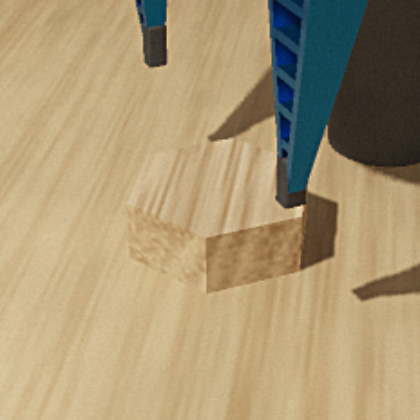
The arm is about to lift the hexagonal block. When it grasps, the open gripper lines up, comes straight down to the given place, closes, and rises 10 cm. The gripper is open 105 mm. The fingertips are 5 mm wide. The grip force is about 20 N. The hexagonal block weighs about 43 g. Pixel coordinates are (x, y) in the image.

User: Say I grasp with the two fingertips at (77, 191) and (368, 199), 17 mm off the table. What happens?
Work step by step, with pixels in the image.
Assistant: Way in: clear.
The fingers overlap it by 6 mm from their tips.
Width at the pads: 61 mm
Once gripped, the pads press on it about 5° from head-on.
Weight: about 43 g
Center of mass: (220, 210), 2 mm horizontally from the middle of where it's gripped
The pads can hold that.
Answer: It's held firmly, and lifts cleanly.
